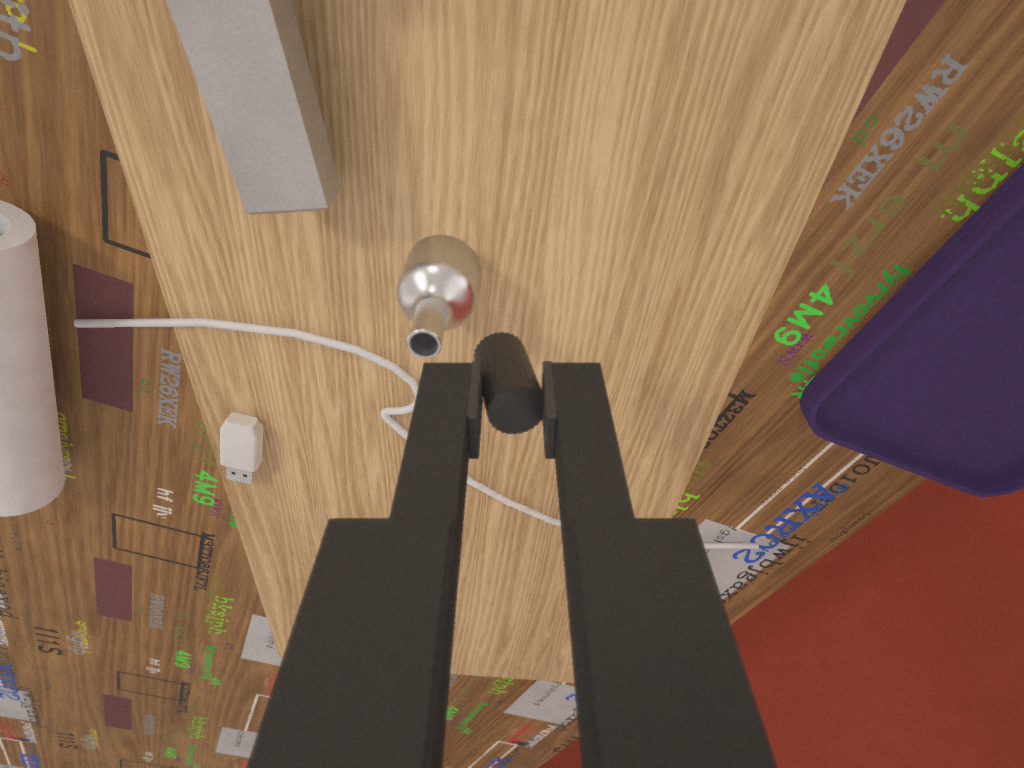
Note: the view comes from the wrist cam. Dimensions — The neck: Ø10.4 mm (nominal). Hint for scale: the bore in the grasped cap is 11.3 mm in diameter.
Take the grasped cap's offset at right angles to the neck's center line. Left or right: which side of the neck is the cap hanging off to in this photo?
right
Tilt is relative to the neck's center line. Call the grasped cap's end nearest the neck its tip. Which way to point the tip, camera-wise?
Toward the camera.
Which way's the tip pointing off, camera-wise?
Away from the camera.
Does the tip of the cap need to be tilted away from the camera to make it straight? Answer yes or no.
no
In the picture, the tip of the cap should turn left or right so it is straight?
right
